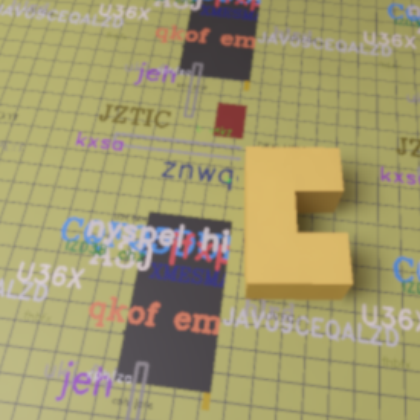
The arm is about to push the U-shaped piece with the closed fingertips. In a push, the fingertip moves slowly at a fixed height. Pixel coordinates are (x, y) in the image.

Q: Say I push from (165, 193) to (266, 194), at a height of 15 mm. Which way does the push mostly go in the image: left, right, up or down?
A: right

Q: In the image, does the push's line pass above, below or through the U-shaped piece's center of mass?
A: Above it

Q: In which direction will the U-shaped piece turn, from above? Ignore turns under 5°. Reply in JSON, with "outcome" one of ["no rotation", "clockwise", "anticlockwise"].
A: {"outcome": "clockwise"}
